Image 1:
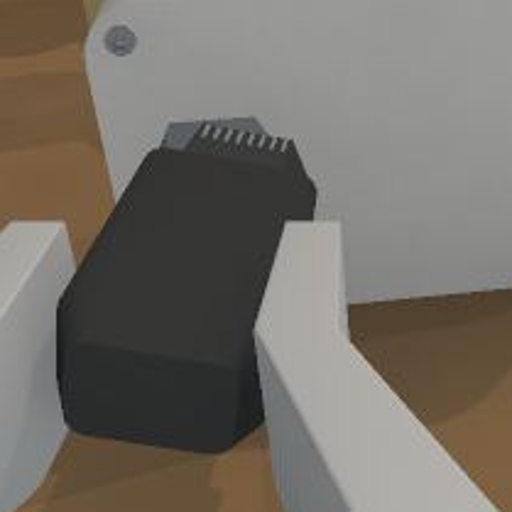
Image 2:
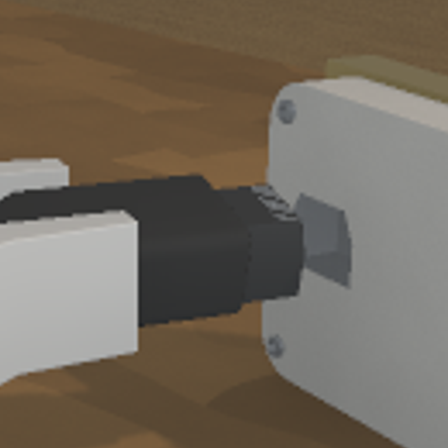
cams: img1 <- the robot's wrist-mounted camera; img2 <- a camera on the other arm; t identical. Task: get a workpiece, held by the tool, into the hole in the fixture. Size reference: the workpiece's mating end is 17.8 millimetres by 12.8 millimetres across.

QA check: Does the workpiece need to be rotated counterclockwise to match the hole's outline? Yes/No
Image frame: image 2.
Yes
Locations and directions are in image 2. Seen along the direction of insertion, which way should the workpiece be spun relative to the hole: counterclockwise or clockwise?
It should be spun counterclockwise.
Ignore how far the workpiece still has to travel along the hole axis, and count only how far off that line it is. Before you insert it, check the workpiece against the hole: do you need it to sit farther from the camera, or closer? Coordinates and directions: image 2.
Farther
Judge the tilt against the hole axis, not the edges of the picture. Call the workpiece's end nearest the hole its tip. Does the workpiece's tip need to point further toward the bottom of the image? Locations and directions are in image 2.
No
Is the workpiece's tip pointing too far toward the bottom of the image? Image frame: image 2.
Yes
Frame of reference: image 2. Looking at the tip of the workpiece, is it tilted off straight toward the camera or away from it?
Toward
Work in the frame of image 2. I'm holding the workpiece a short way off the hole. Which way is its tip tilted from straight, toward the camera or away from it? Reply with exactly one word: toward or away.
toward
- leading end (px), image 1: [244, 170]
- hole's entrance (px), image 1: [218, 158]
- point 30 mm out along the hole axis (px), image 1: [204, 262]
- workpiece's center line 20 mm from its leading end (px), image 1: [213, 246]
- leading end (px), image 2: [281, 235]
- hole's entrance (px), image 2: [319, 238]
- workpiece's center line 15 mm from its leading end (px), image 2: [198, 245]
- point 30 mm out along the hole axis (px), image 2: [172, 263]
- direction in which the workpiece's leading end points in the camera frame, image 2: [0.89, -0.16, 0.44]
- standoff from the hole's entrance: 12 mm
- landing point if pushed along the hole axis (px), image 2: [337, 226]
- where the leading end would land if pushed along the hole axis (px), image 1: [246, 135]
